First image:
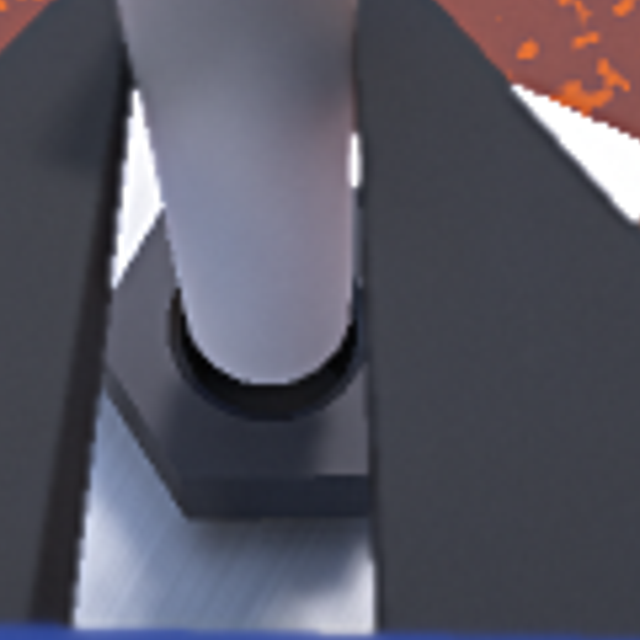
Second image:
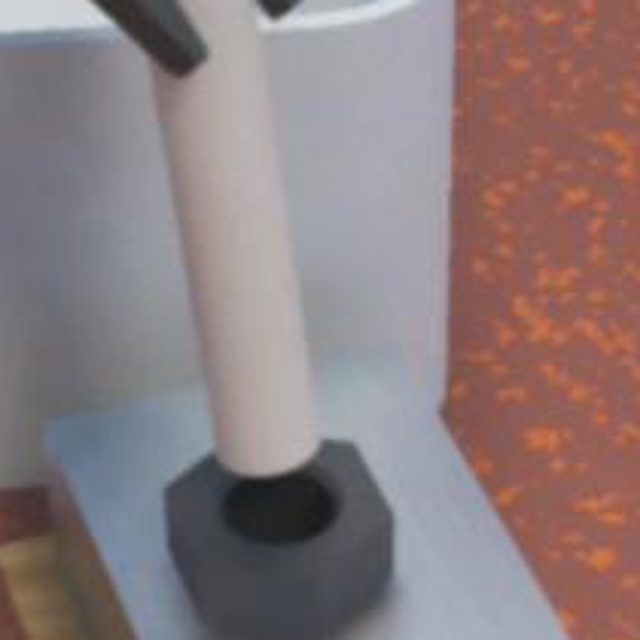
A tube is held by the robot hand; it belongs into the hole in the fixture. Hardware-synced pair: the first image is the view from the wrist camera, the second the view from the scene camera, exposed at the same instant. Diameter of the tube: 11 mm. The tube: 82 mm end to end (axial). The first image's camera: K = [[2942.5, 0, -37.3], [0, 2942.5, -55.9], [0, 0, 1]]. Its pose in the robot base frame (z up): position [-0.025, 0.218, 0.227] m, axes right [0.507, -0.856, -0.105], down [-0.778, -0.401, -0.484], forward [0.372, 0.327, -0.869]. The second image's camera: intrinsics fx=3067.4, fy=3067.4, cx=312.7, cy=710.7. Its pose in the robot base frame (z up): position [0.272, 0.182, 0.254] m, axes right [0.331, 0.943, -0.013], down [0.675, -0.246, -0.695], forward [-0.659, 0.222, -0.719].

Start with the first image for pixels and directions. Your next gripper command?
Swing the tube's tail end 9.1° further from the camera, pivoting on its tip. Shift the tube 1.2 mm further from the camera. Then guide it straight in.
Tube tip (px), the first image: (267, 303)
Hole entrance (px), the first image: (268, 326)
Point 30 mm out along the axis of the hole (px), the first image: (260, 141)
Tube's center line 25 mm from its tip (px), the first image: (258, 206)
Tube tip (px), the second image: (267, 444)
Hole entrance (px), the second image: (278, 501)
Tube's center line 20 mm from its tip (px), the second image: (241, 280)
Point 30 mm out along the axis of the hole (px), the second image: (271, 275)
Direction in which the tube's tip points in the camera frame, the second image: [0.12, 0.77, 0.63]
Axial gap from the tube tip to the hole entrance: 7.3 mm
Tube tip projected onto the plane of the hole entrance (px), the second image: (269, 496)
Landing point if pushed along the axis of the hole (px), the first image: (269, 342)
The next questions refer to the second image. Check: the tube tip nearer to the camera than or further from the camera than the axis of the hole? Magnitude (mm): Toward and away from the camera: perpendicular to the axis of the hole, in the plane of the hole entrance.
0.8 mm further
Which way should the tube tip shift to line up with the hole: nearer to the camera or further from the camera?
Nearer
